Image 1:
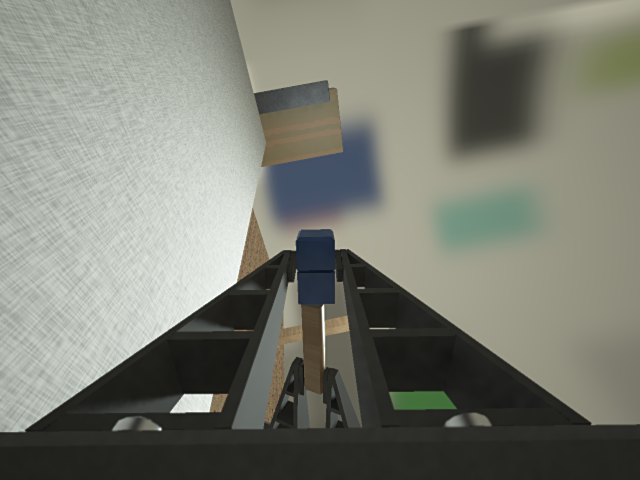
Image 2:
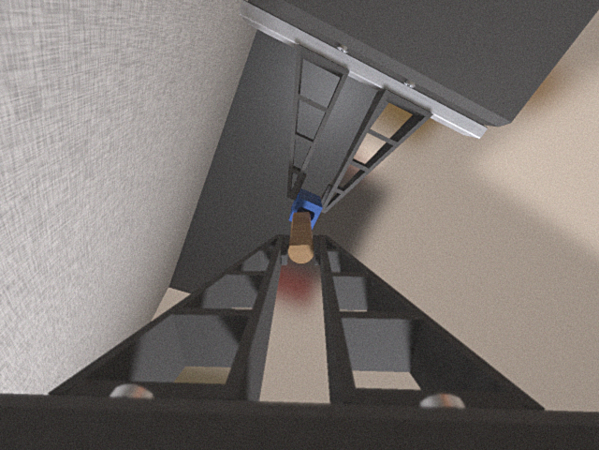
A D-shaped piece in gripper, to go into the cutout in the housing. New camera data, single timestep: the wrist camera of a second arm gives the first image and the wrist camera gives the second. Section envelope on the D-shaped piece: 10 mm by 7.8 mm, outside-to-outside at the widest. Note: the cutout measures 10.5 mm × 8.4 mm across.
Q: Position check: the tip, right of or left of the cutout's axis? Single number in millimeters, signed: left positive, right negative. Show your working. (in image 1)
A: Tip at [312, 303], cutout at [316, 295]
Gap along the axis ≈ 4.6 mm
Pushed straight in, it lands at [312, 294]
Its miss has a component of 4.6 px left
Scale that way ≈ 2.32 px/mm
Offset = 4.6 / 2.32 = 2.0 mm
So: +2.0
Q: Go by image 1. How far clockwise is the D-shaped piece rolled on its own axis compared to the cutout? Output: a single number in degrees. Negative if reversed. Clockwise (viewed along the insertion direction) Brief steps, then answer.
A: Across its tip, its midline runs from [302, 301] to [322, 306]
Matched to the cutout, that would run from [301, 304] to [323, 303]
So it's rolled about 25° counterclockwise
So: -25
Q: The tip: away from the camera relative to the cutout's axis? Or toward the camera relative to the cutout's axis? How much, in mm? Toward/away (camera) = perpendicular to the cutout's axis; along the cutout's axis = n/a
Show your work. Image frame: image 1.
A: Image 1: tip at [312, 303], cutout at [316, 295]
Image 2: tip at [301, 217], cutout at [305, 214]
Let g be the gap along the axis, d the offset away from image 1's camera, and s the offset to the right in image 1
s ≈ -2.0 mm
In image 1 it looks 3.5 mm out along the axis: 0.89 g - 0.46 d = 3.5
In image 2 it looks 1.6 mm out along the axis: 0.31 g + 0.85 d + 0.41 s = 1.6
Solving: g = 4.5 mm, d = 1.2 mm
So: away, 1.2 mm
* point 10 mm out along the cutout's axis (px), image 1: [317, 316]
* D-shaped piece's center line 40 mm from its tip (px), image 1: [314, 380]
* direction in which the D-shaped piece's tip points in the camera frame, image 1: [-0.02, -0.97, -0.25]
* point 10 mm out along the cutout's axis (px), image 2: [305, 220]
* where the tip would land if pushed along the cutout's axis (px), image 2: [301, 214]
